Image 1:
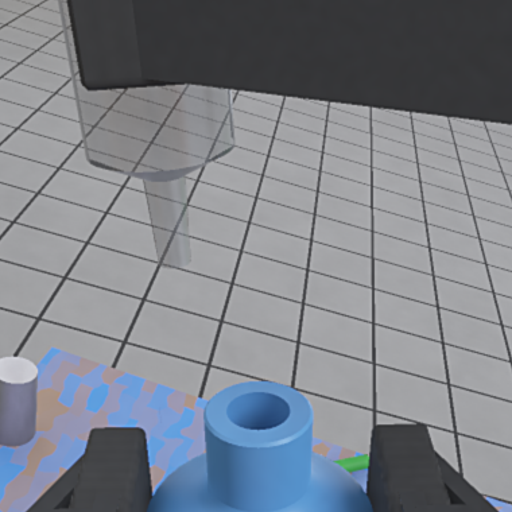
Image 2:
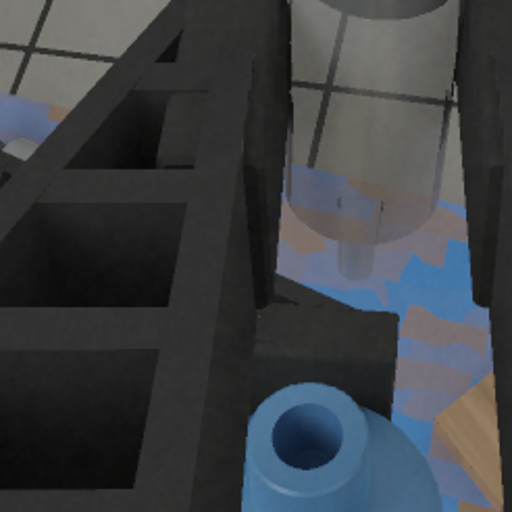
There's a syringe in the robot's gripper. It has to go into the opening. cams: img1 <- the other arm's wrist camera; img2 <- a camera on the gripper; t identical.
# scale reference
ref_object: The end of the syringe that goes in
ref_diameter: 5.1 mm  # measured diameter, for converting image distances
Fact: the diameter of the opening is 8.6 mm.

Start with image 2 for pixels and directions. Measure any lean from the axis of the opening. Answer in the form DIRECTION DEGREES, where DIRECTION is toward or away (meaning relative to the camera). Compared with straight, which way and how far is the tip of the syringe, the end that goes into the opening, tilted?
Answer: toward 2
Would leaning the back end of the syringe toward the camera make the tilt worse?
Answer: No
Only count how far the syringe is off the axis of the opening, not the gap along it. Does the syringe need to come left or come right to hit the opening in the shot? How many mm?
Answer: Left, 6 mm
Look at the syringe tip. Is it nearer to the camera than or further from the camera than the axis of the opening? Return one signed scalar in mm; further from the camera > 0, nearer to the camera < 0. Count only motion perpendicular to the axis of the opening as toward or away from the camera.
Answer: 10
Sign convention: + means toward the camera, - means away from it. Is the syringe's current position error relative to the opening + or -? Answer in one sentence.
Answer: The error is -.
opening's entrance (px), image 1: (258, 410)
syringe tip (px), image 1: (174, 262)
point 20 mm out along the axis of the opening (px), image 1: (256, 275)
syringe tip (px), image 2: (355, 267)
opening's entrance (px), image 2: (307, 435)
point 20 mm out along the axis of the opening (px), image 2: (302, 337)
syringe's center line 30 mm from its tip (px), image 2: (371, 72)
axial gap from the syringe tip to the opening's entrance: 19 mm
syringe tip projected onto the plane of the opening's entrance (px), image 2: (356, 363)
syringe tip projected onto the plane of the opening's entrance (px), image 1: (185, 389)
